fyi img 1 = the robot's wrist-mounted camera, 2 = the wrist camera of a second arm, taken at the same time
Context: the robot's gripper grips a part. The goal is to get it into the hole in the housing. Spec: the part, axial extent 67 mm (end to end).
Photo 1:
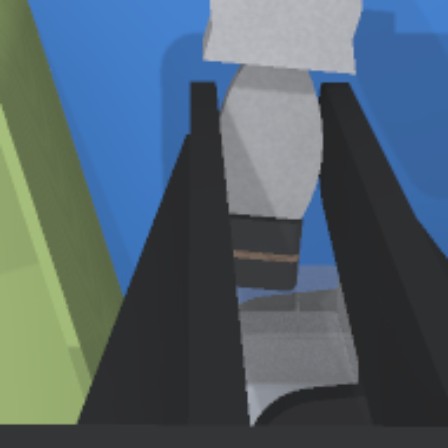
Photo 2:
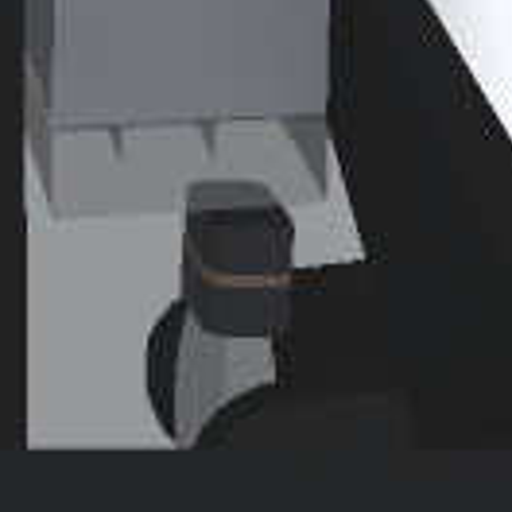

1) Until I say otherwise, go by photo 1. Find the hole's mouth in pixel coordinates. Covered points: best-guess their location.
[258, 297]
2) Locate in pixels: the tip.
[255, 278]
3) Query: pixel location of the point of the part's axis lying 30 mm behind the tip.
[276, 55]
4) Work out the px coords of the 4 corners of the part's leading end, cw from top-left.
[217, 266], [291, 273], [295, 292], [217, 285]
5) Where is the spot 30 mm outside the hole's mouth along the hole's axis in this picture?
[261, 87]
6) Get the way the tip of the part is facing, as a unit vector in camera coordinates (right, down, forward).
[-0.09, 0.99, 0.08]
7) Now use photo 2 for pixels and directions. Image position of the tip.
[240, 203]
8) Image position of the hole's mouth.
[159, 144]
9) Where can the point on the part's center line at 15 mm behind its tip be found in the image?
[226, 378]
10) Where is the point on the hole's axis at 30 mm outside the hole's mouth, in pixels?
[154, 481]
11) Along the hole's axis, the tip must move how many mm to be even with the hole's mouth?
6.1 mm
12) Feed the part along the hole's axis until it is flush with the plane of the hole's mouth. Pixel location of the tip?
[241, 133]
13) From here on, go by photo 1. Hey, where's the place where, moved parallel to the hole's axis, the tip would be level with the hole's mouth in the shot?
[254, 322]
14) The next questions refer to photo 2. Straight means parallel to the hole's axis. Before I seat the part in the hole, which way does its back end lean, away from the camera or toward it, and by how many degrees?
Toward the camera, by 5.8 degrees.
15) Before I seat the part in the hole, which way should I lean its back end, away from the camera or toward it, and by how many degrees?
Away from the camera, by 5.8 degrees.
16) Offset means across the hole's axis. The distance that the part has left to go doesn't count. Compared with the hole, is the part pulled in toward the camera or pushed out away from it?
Pushed out
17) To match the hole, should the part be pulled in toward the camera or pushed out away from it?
Pulled in
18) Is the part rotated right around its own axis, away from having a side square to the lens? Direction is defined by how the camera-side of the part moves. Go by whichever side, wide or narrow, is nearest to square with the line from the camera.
yes
